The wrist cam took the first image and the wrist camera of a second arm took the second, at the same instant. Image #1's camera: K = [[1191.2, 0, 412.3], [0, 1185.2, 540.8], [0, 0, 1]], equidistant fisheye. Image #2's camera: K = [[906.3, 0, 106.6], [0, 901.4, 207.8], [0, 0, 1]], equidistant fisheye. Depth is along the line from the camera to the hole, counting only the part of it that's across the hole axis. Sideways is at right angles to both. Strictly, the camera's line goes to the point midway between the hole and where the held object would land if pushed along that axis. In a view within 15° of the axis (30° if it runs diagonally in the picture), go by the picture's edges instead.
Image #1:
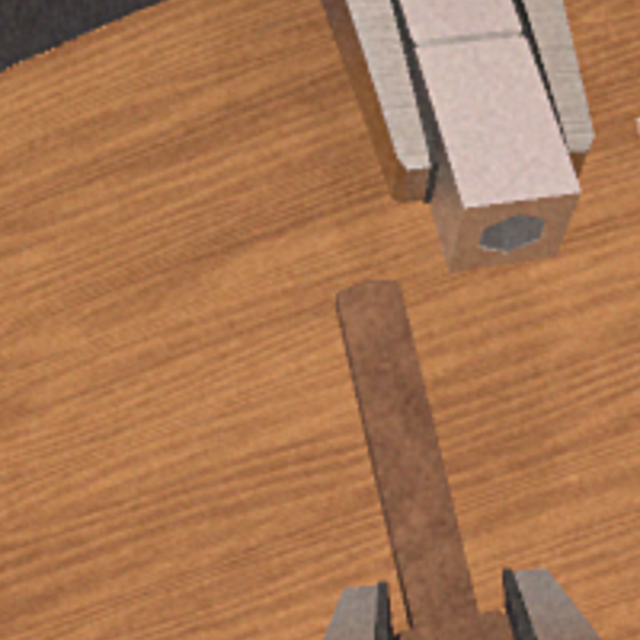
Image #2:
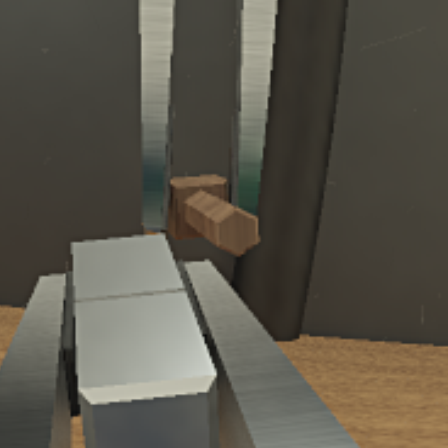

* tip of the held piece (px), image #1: (366, 290)
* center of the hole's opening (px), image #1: (512, 233)
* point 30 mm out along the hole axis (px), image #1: (566, 410)
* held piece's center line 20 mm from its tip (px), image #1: (397, 424)
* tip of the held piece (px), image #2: (237, 232)
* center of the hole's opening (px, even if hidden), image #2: (122, 284)
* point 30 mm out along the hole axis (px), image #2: (113, 240)
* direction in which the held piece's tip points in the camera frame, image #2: [0.05, 0.10, -0.99]
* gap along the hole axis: 8.6 mm
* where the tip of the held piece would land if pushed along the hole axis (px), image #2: (245, 244)
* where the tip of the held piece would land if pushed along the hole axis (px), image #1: (353, 239)
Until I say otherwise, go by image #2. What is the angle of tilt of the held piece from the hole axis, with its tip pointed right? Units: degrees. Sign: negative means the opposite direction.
4
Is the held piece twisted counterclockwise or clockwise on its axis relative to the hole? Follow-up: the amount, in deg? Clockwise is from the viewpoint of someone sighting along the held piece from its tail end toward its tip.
counterclockwise, 1°
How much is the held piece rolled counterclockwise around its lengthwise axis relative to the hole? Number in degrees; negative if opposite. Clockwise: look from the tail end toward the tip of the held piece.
1
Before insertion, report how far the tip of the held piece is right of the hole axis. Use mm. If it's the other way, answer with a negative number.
25.6
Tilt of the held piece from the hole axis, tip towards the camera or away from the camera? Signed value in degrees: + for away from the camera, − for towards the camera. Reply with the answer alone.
-9
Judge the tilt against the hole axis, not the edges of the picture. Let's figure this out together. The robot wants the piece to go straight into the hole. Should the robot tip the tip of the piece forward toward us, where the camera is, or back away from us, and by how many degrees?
Back away from us, 9 degrees.
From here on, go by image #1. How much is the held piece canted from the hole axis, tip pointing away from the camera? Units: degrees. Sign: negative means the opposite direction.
-10
